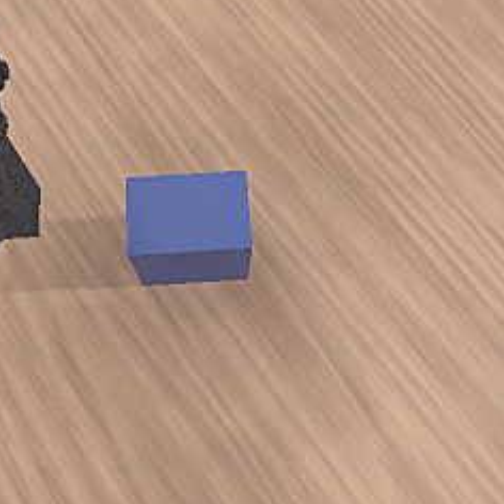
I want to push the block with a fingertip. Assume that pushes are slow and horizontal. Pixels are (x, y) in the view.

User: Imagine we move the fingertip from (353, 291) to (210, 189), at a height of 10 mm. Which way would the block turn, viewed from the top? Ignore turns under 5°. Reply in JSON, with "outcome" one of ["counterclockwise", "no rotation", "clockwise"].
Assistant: {"outcome": "counterclockwise"}
